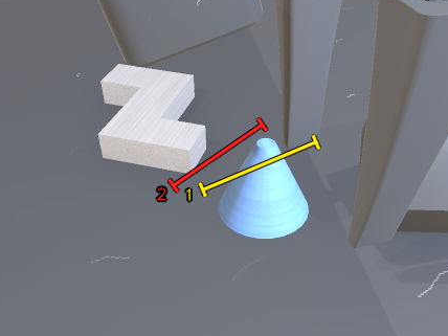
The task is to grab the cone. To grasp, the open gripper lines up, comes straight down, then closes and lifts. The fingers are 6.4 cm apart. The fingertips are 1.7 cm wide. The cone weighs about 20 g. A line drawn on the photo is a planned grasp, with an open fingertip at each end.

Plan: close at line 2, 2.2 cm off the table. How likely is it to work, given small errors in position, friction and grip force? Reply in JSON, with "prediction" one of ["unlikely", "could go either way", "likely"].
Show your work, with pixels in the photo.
Open fingertips: [173, 185] and [262, 124]
Way in: clear.
Between the pads: nothing. They close 0.5 cm to the side of it.
Answer: {"prediction": "unlikely"}
